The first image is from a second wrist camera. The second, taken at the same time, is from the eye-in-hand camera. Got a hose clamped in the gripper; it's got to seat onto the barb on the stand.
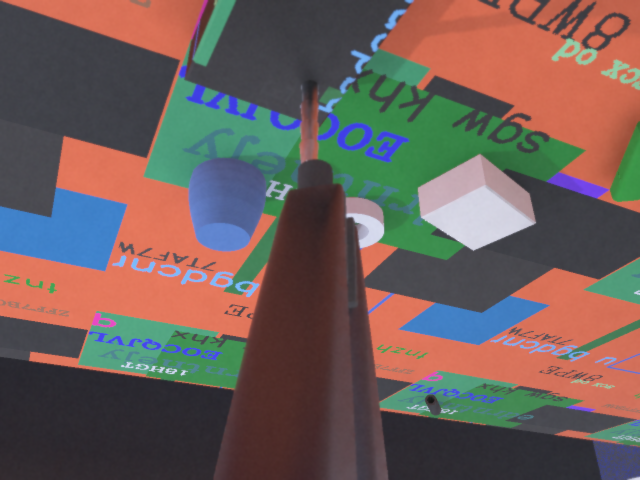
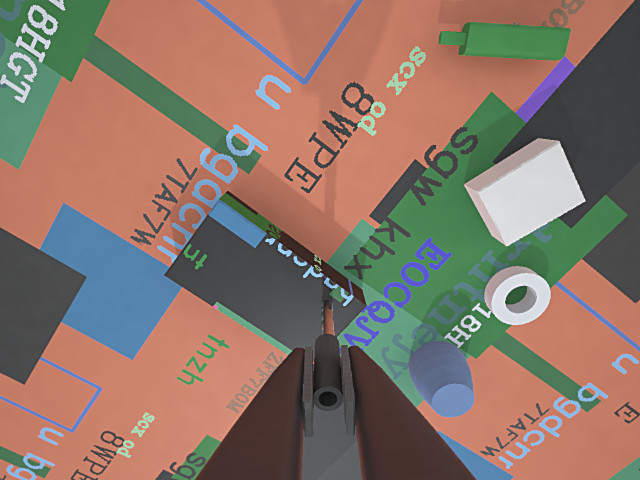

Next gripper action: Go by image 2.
Move the hose 1 mm to the right and 2 mm further from the camera. Then guide it straight on.
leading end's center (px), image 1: (315, 169)
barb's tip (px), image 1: (308, 165)
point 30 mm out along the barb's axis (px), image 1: (307, 273)
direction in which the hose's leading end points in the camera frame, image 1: [-0.01, -0.83, 0.56]
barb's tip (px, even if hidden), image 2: (329, 344)
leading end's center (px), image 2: (327, 343)
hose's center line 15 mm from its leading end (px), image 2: (327, 373)
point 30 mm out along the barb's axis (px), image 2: (332, 411)
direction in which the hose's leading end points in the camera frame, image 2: [0.01, -0.32, 0.95]
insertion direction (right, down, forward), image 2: [-0.01, -0.34, 0.94]
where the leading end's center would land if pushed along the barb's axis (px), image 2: (326, 339)
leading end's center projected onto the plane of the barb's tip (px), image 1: (315, 162)
